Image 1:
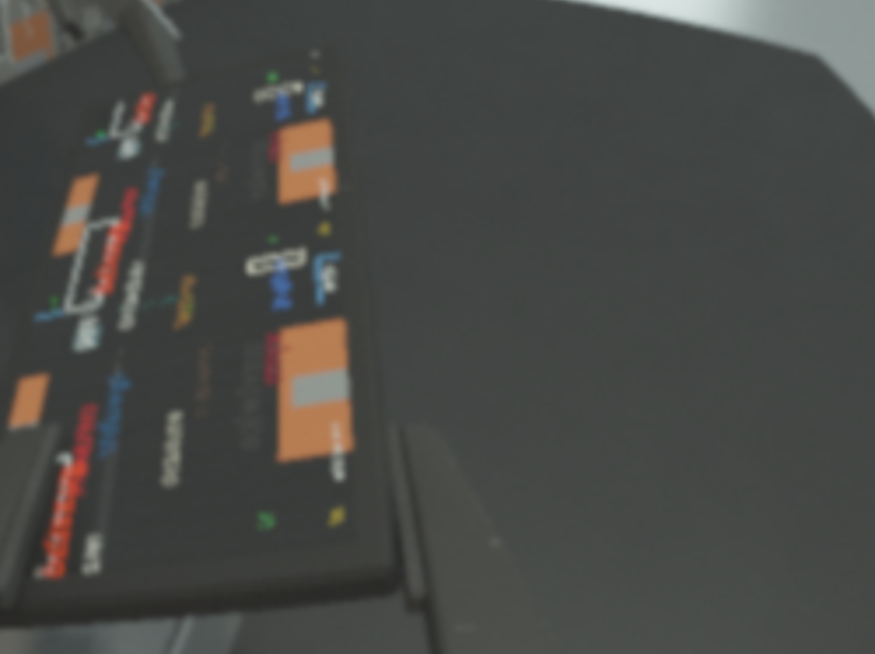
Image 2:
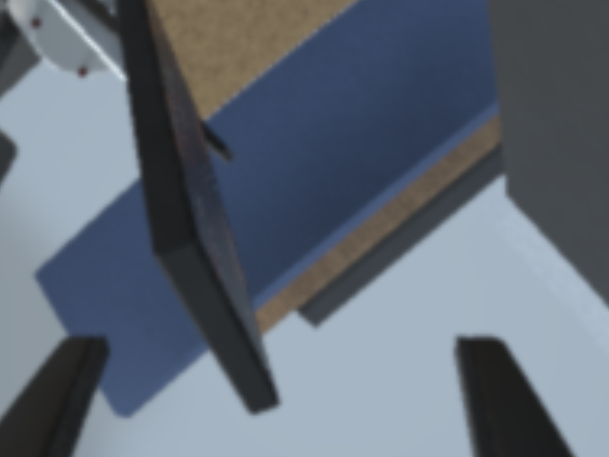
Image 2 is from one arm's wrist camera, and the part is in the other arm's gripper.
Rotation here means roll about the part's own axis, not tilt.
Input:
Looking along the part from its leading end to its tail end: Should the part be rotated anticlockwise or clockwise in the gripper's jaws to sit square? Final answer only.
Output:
Anticlockwise

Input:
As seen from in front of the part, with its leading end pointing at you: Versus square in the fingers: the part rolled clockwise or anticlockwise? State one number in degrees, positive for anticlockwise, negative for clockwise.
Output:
-15
